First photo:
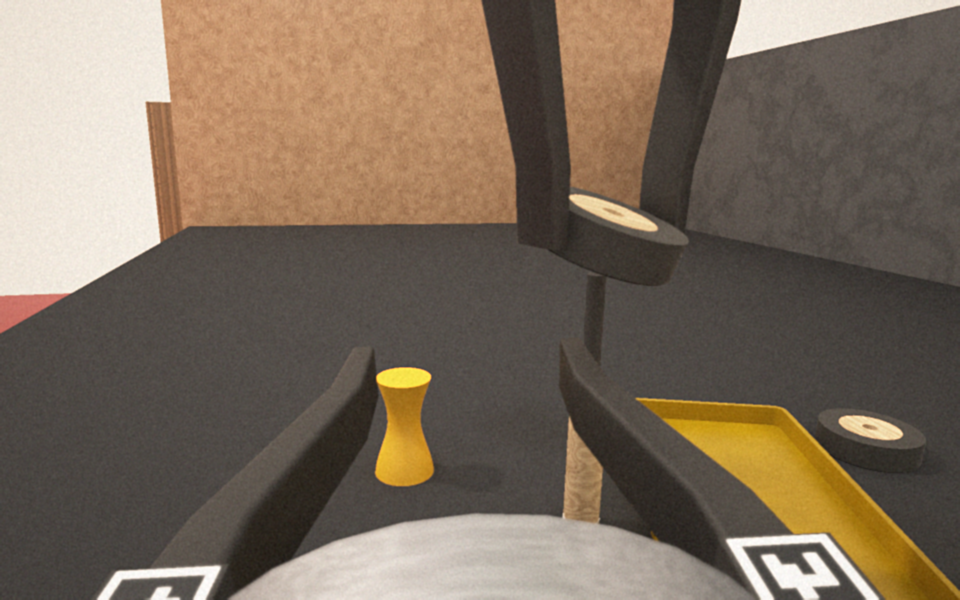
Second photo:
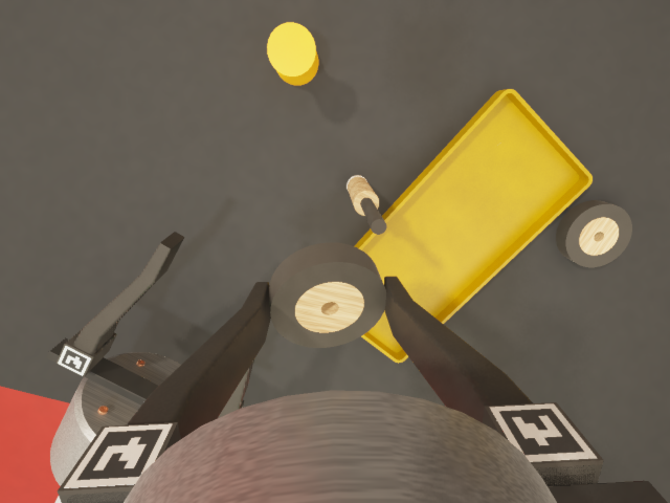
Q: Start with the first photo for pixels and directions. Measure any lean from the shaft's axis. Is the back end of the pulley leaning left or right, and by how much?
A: Right, 18.0°
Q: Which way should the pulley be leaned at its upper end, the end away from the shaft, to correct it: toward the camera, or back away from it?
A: Back away from it
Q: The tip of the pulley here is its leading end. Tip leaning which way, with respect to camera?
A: Away from the camera.
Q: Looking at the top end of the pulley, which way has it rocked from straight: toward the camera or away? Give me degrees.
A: Toward the camera, 6.1°
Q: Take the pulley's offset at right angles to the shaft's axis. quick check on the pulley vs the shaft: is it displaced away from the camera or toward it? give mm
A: toward the camera, 35.2 mm
